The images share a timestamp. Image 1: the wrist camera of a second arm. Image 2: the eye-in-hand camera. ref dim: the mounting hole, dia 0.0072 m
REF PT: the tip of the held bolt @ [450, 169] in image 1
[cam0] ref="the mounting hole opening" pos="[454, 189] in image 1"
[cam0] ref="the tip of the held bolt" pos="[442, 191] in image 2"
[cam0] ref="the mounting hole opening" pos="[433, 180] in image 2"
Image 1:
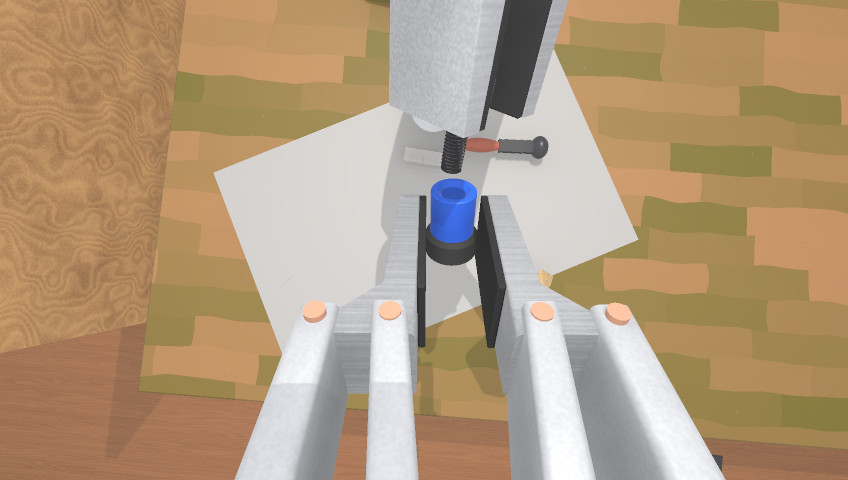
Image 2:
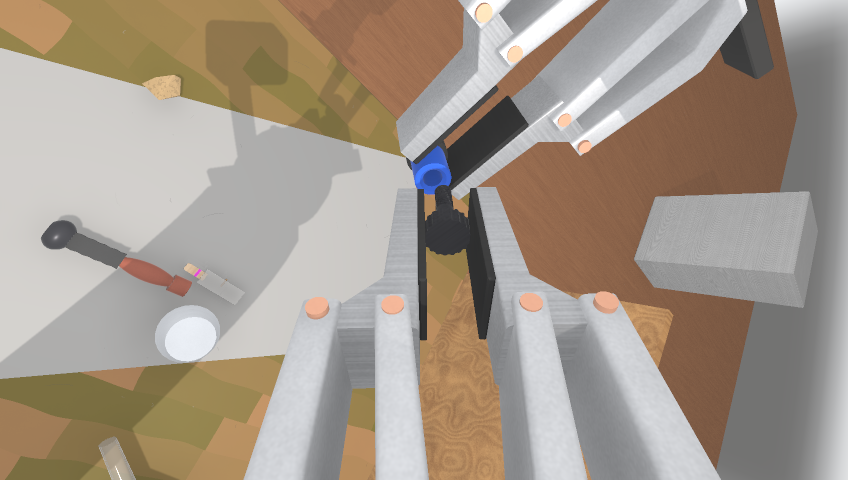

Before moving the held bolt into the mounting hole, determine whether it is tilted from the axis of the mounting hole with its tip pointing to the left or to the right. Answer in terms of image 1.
left

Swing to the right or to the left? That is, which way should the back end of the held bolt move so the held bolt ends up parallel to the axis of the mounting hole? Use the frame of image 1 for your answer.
left

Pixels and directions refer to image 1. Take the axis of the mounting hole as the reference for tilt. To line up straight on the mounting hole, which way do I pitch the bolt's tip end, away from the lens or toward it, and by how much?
Away from the lens, 4°

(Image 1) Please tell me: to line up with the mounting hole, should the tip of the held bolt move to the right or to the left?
right

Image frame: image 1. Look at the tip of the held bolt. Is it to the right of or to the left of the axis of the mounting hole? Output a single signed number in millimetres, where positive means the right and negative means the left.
-1.2

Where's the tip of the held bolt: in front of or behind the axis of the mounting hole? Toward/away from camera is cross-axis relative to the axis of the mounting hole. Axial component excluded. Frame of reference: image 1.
in front

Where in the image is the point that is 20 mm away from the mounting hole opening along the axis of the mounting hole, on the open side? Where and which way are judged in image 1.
[457, 124]

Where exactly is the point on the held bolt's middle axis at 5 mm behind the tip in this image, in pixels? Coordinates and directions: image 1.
[453, 152]

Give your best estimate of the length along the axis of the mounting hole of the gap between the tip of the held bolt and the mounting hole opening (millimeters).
7.9 mm

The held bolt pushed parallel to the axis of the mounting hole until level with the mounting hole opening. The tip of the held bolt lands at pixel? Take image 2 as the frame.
[439, 178]

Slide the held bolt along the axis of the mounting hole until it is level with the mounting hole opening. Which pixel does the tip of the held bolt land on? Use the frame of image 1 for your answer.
[449, 193]

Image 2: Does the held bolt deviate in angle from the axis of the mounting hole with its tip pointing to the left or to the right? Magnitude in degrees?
right, 6 degrees

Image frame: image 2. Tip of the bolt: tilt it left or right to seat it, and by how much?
Left by 6°
